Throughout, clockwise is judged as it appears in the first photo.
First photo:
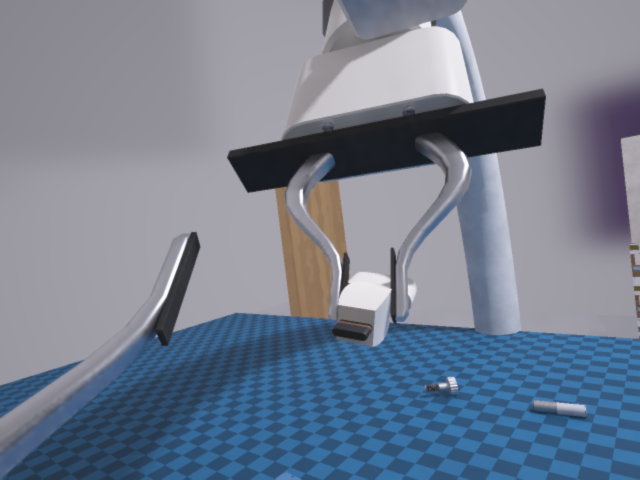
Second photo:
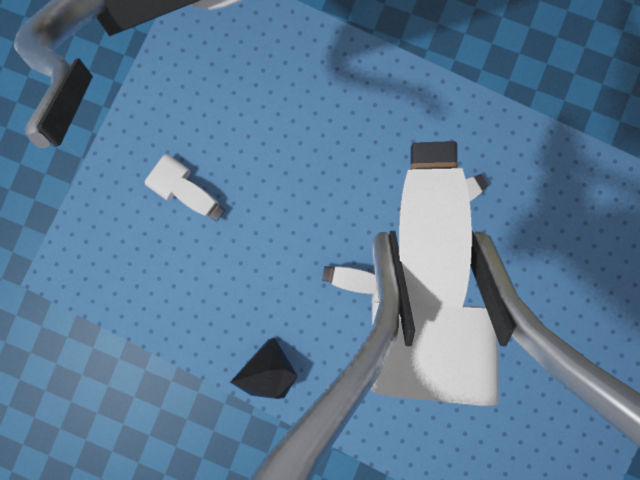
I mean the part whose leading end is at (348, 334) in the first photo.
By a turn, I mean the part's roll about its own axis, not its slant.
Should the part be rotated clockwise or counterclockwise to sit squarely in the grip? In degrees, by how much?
12° counterclockwise
